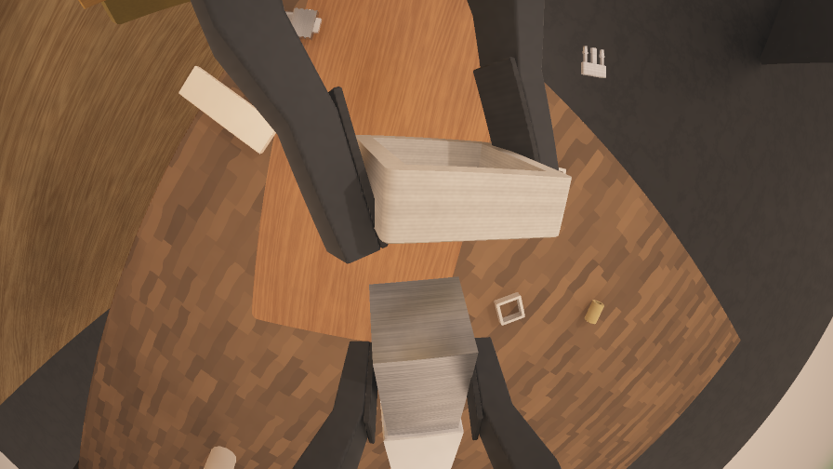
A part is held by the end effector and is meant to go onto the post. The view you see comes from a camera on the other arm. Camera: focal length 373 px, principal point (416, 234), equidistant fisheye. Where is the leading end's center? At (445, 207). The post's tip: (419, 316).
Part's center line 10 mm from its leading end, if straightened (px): (447, 165)

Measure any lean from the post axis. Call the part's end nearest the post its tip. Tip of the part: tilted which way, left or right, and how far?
5° to the left

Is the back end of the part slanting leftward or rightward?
It slants rightward.
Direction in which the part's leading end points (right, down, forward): [-0.10, 0.92, 0.38]

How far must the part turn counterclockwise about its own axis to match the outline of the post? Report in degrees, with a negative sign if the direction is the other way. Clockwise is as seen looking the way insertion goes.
-10

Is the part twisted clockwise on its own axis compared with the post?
No

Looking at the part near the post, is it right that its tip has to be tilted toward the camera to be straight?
No

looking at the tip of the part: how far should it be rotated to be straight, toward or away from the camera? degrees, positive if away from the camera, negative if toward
+19°

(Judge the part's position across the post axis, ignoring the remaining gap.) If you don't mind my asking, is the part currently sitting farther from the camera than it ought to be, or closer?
farther

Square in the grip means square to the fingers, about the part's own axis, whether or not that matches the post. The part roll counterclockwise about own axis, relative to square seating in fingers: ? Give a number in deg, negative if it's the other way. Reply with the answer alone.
-16
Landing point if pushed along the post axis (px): (439, 305)
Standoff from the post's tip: 32.8 mm
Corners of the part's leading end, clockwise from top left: (350, 183), (481, 185), (561, 237), (381, 245)
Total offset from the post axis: 6.4 mm
